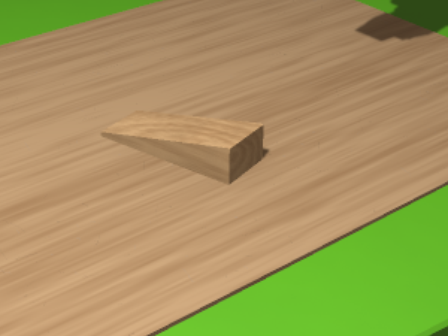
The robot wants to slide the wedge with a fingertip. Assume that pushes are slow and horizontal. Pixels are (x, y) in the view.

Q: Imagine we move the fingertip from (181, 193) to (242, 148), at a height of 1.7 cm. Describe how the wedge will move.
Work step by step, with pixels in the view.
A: In the view, it goes mostly right.
The center of mass is at (196, 141). Projected to the push's height, it's at (196, 128).
The push's line passes below the center of mass.
Pushing right, below the center of mass, turns it counterclockwise.
Answer: It slides, and turns counterclockwise by about 25° (seen from above).
